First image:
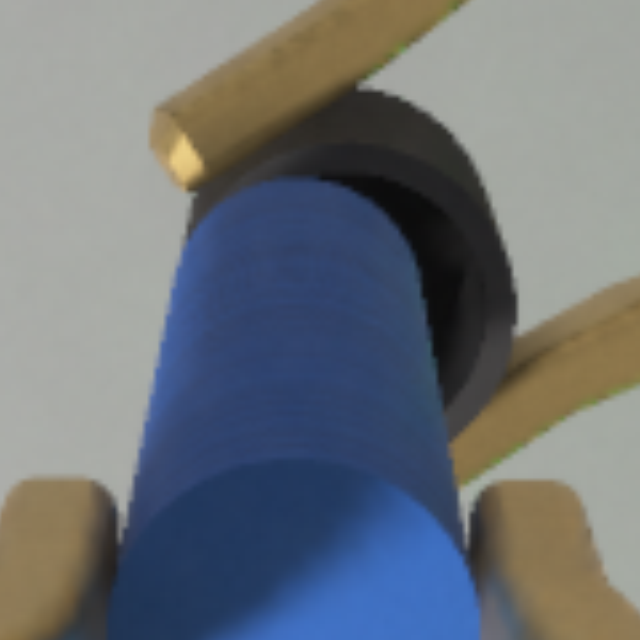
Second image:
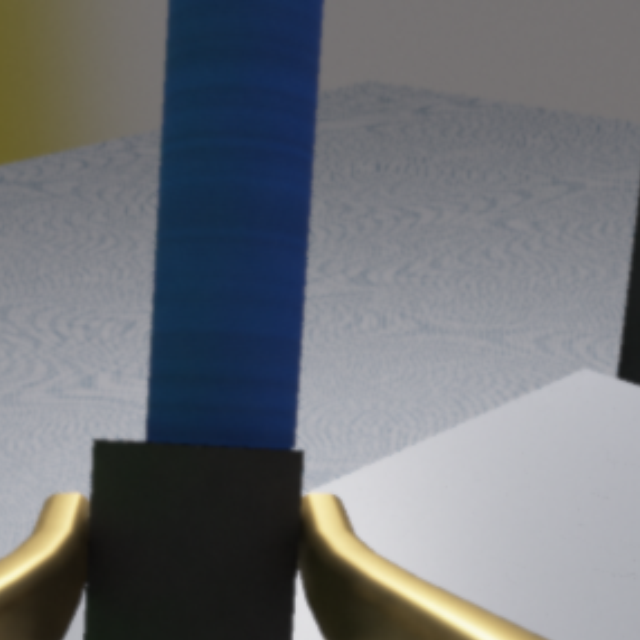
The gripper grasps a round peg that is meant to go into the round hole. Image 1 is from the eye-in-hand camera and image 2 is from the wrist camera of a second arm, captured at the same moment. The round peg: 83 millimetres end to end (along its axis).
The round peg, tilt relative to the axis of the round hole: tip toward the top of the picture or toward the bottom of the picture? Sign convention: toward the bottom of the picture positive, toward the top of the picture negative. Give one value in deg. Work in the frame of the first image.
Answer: 0
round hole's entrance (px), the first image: [345, 313]
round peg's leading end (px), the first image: [297, 301]
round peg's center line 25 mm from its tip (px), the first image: [296, 376]
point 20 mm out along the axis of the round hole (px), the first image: [350, 372]
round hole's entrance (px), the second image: [198, 444]
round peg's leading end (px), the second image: [220, 444]
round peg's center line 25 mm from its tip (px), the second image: [231, 252]
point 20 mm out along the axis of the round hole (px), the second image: [207, 288]
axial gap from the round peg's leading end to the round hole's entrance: 0.1 mm
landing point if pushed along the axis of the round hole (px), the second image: [220, 445]
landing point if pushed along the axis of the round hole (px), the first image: [297, 301]
